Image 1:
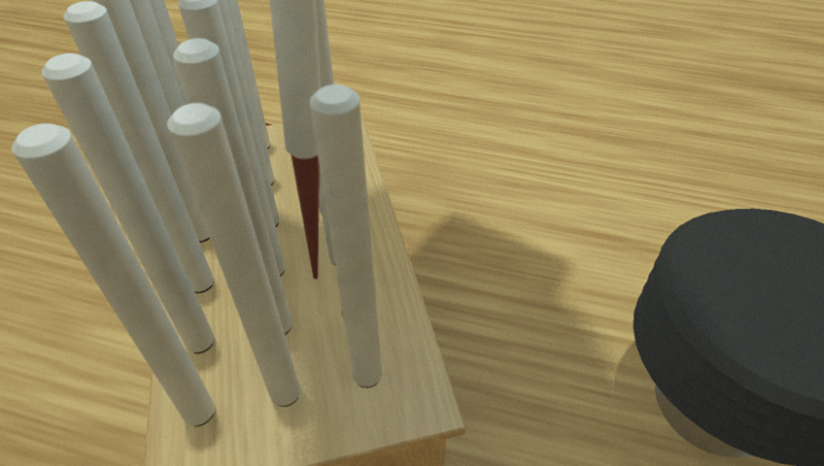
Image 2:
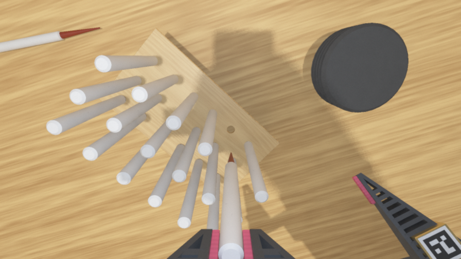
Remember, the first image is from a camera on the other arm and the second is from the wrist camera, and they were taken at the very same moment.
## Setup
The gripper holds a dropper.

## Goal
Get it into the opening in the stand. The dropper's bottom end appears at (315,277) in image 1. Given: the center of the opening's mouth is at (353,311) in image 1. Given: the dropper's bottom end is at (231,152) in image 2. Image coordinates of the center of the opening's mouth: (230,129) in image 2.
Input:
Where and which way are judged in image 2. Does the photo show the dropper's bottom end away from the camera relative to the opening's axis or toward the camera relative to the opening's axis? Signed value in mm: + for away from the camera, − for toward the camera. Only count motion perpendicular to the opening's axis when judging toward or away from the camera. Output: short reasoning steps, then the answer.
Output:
Image 2: leading end at (231,152), opening at (230,129)
Image 1: leading end at (315,277), opening at (353,311)
Let g be the gap along the axis, d the offset away from image 2's camera, and s the offset to the right in image 2
s ≈ -1.0 mm
In image 2 it looks 16.3 mm out along the axis: 0.29 g + 0.96 d + 0.01 s = 16.3
In image 1 it looks 8.4 mm out along the axis: 0.6 g - 0.62 d - 0.51 s = 8.4
Solving: g = 23.4 mm, d = 9.9 mm
So: 9.9
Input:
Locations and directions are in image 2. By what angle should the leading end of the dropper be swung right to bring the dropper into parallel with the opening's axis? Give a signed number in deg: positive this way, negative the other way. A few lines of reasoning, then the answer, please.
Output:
Leading end at (231,152)
50 mm back along its center line: (231,179)
If it were straight, that would be at (233,191)
The difference has a component of 1.5 px left
At about 2.02 px/mm, that's 1.5 / 2.02 = 0.7 mm
Its rear end leans asin(0.7 / 50) = 1° that way, so its leading end points right
So: -1
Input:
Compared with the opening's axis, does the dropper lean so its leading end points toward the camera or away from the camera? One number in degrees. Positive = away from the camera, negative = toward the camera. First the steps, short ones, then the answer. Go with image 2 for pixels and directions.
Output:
Leading end at (231,152)
50 mm back along its center line: (231,179)
If it were straight, that would be at (233,191)
The difference has a component of 11.8 px toward the camera
At about 1.79 px/mm, that's 11.8 / 1.79 = 6.6 mm
Its rear end leans asin(6.6 / 50) = 8° that way, so its leading end points away from the camera
So: 8
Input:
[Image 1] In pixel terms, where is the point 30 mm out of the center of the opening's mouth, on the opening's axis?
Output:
(342,229)
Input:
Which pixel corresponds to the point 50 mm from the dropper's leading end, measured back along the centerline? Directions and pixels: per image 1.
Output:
(296,49)
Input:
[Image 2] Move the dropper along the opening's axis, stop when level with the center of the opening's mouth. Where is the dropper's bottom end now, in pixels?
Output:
(230,141)
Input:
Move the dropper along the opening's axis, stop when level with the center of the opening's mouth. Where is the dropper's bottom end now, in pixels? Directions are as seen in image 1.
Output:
(327,338)
